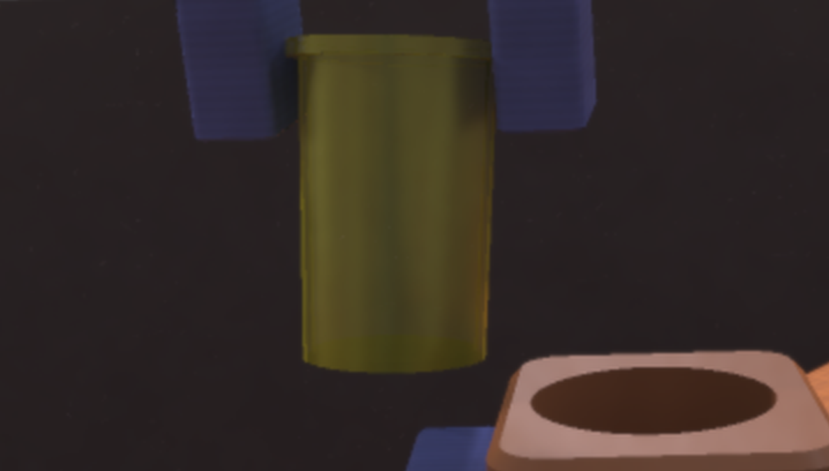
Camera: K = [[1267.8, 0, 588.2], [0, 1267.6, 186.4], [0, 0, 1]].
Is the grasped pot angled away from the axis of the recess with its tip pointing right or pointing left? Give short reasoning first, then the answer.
Tip at (395, 355)
30 mm back along its center line: (398, 110)
If it were straight, that would be at (382, 110)
The difference has a component of 14.0 px right
At about 8.35 px/mm, that's 14.0 / 8.35 = 1.7 mm
Its back end leans asin(1.7 / 30) = 3° that way, so its tip points left
Final answer: Left
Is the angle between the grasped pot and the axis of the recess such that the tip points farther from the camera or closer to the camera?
Closer
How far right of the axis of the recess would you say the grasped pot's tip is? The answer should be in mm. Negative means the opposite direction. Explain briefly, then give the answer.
Tip at (395, 355), recess at (653, 397)
Gap along the axis ≈ 3.5 mm
Pushed straight in, it lands at (396, 384)
Its miss has a component of 255.3 px left
Scale that way ≈ 8.42 px/mm
Offset = 255.3 / 8.42 = 30.3 mm
Final answer: -30.3
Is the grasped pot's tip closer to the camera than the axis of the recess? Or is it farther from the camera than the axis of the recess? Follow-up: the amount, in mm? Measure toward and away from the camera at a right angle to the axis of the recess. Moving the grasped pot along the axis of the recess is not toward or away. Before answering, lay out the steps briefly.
Tip at (395, 355), recess at (653, 397)
Gap along the axis ≈ 3.5 mm
Pushed straight in, it lands at (396, 384)
Its miss has a component of 25.9 px farther from the camera
Scale that way ≈ 2.23 px/mm
Offset = 25.9 / 2.23 = 11.6 mm
Final answer: Farther, 11.6 mm
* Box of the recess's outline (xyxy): [530, 366, 777, 434]
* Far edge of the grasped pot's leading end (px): (402, 341)
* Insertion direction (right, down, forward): [0.03, 0.99, 0.11]
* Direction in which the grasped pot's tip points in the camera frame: [-0.02, 1.00, 0.04]
